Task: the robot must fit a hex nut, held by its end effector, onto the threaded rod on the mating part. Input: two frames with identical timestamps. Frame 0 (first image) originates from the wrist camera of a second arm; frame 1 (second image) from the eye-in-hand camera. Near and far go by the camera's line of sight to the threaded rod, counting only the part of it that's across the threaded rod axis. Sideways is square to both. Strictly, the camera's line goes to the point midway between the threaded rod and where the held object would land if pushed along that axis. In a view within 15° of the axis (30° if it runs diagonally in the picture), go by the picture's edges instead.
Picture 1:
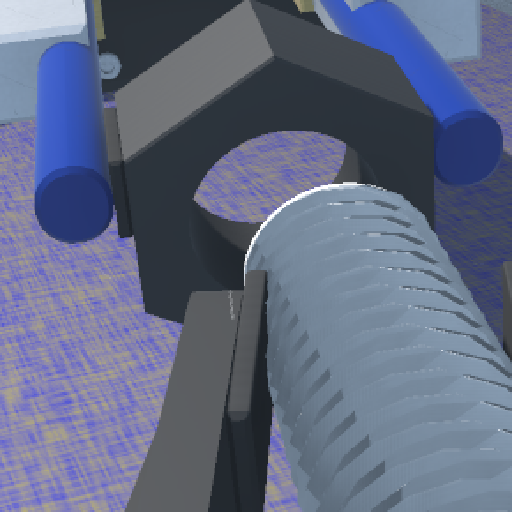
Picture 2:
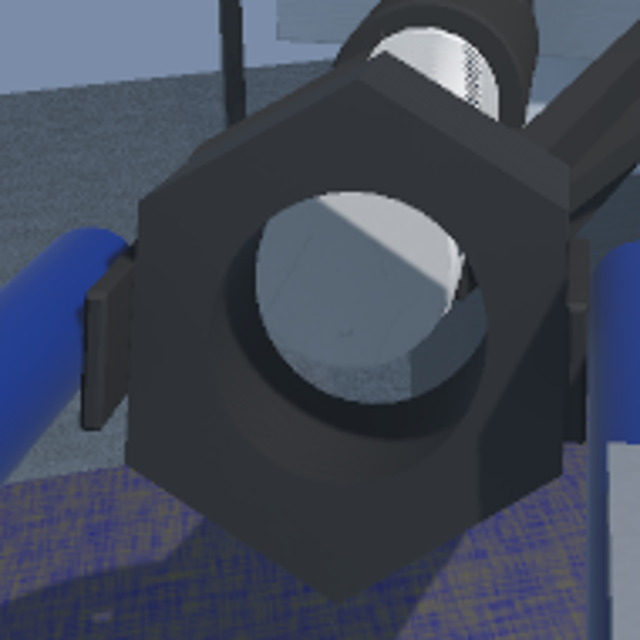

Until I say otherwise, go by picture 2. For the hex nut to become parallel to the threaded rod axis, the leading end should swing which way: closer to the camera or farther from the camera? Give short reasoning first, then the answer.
Leading end at x=377, y=274
10 mm back along its center line: x=361, y=309
If it were straight, that would be at x=360, y=315
The difference has a component of 6.3 px closer to the camera
At about 13.18 px/mm, that's 6.3 / 13.18 = 0.5 mm
Its rear end leans asin(0.5 / 10) = 3° that way, so its leading end points farther from the camera
Answer: Closer
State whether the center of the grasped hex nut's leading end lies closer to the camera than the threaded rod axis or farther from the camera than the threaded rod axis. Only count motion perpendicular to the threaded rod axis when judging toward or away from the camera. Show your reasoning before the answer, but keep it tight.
Picture 2: leading end at x=377, y=274, threaded rod at x=350, y=261
Picture 1: leading end at x=286, y=218, threaded rod at x=338, y=268
Let g be the gap along the axis, d the offset away from picture 2's camera, and s the offset to the right in picture 2
s ≈ 2.6 mm
In picture 2 it looks 0.0 mm out along the axis: 0.32 g + 0.95 d - 0.03 s = 0.0
In picture 1 it looks 6.8 mm out along the axis: 0.53 g - 0.85 d - 0.09 s = 6.8
Solving: g = 8.7 mm, d = -2.8 mm
Answer: Closer
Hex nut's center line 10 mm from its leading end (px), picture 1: x=270, y=174
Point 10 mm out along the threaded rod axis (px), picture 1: x=318, y=222
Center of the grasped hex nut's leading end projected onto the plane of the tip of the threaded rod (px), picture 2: x=390, y=243
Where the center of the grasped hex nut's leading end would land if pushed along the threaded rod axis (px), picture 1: x=301, y=258
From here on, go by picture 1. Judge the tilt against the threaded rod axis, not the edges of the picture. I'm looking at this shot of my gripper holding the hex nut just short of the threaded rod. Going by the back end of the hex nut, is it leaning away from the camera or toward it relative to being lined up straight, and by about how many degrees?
Toward the camera, 3°
